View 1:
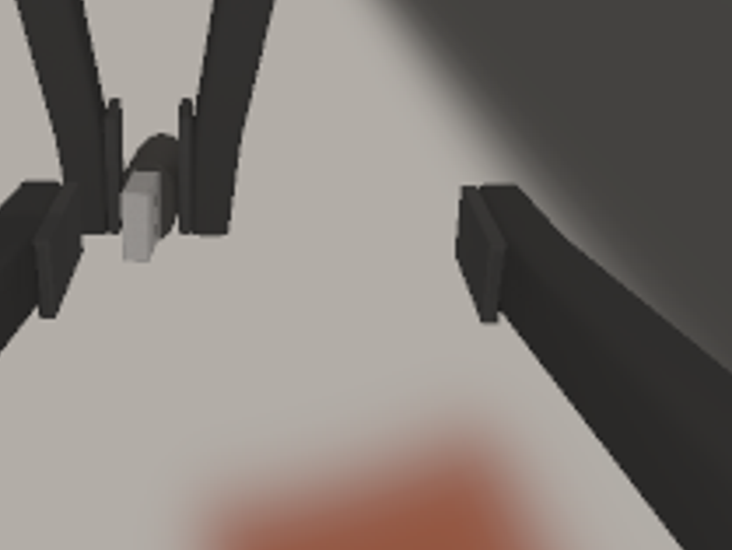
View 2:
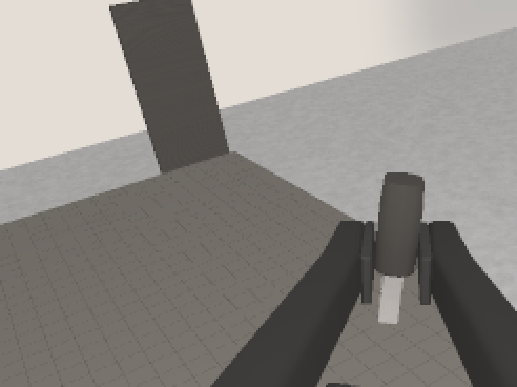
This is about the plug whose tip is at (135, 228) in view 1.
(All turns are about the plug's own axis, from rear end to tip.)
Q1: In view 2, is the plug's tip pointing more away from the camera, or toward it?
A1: away

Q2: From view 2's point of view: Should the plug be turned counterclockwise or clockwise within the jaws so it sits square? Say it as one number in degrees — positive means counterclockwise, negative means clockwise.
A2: 0
